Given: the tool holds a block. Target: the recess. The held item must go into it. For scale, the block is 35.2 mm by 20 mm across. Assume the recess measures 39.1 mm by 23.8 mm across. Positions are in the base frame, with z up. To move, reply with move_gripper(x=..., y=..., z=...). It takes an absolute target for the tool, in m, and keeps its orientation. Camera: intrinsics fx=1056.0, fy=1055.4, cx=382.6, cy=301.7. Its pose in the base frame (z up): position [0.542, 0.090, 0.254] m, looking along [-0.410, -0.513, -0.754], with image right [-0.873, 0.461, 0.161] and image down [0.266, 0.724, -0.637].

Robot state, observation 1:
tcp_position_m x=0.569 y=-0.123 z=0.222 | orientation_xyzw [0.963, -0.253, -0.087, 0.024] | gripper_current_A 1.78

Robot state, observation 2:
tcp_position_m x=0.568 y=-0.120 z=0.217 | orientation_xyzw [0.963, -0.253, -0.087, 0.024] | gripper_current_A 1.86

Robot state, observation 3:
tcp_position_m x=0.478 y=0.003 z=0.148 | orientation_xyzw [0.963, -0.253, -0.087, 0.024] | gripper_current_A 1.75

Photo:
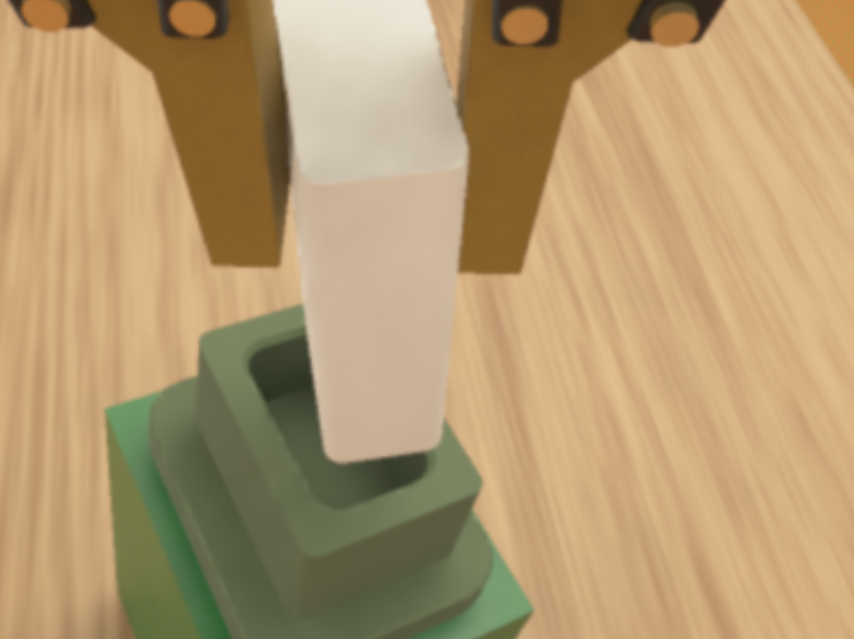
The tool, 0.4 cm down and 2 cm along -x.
move_gripper(x=0.458, y=0.003, z=0.144)
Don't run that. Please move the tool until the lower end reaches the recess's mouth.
move_gripper(x=0.479, y=-0.002, z=0.128)
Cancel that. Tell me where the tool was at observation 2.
x=0.568 y=-0.120 z=0.217
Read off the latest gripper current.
1.75 A
